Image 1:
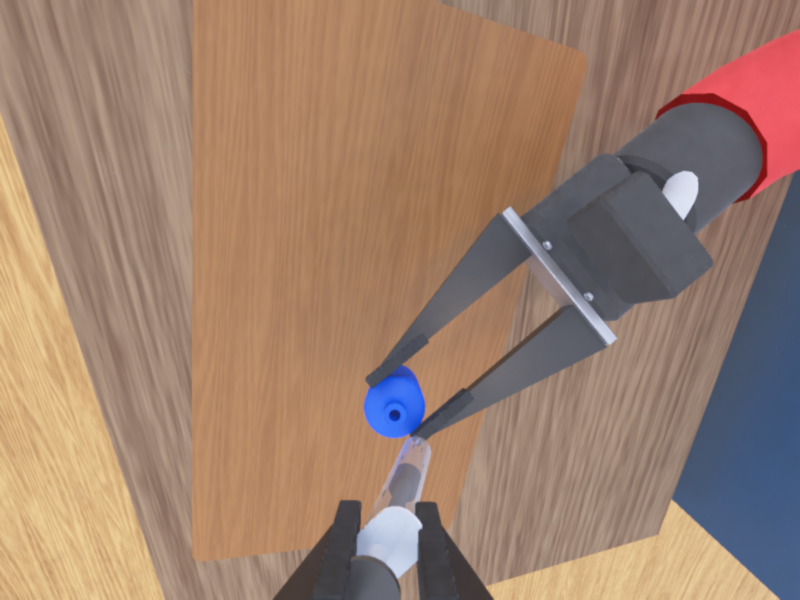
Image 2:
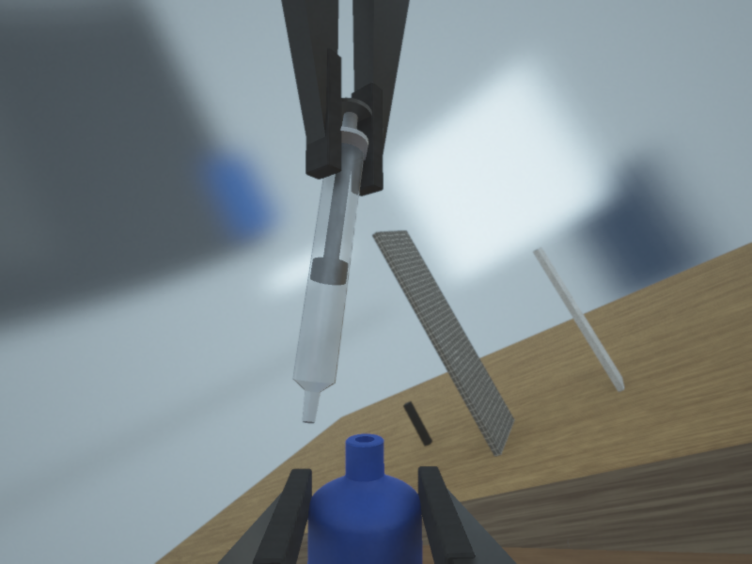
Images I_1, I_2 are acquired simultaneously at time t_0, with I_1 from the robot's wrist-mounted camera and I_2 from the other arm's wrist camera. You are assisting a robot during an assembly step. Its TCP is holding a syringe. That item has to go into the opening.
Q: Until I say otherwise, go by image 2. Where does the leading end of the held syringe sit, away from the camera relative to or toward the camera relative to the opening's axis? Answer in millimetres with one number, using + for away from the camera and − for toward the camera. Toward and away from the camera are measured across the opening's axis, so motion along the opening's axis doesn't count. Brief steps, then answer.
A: Image 2: tip at (308, 422), opening at (364, 439)
Image 1: tip at (419, 443), opening at (394, 415)
Let g be the gap along the axis, d the offset away from image 2's camera, and s the offset to the right in image 2
s ≈ -16.5 mm
In image 2 it looks 4.9 mm out along the axis: 0.96 g + 0.3 d + 0.02 s = 4.9
In image 1 it looks 11.6 mm across the axis (right is positive): -0.74 d - 0.68 s = 11.6
Solving: g = 5.6 mm, d = -0.5 mm
Answer: -0.5

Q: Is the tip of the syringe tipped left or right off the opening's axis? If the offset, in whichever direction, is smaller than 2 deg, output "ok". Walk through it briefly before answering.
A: Tip at (308, 422)
50 mm back along its center line: (331, 258)
If it were straight, that would be at (309, 252)
The difference has a component of 20.3 px right
At about 3.23 px/mm, that's 20.3 / 3.23 = 6.3 mm
Its tail end leans asin(6.3 / 50) = 7° that way, so its tip points left
Answer: left

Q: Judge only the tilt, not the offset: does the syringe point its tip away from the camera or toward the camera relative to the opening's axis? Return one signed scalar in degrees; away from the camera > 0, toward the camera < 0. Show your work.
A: If it were straight, the syringe would be seen about 75° from end-on
It's seen about 82° from end-on
Its tail end leans 82 - 75 = 7° away from the camera, so its tip points toward the camera
Answer: -7

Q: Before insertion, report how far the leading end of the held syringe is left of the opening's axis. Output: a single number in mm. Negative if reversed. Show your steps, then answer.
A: Tip at (308, 422), opening at (364, 439)
Gap along the axis ≈ 5.7 mm
Pushed straight in, it lands at (308, 442)
Its miss has a component of 56.6 px left
Scale that way ≈ 3.44 px/mm
Offset = 56.6 / 3.44 = 16.5 mm
Answer: 16.5
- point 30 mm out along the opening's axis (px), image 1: (394, 433)
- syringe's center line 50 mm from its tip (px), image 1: (403, 487)
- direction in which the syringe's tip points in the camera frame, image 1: [0.15, 0.04, 0.99]
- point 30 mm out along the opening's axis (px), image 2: (364, 337)
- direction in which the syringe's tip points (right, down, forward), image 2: [-0.10, 0.97, -0.23]
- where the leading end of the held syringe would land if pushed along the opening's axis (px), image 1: (418, 439)

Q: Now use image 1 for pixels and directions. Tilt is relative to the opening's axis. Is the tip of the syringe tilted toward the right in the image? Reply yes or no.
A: yes

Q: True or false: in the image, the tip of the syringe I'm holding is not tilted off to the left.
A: True
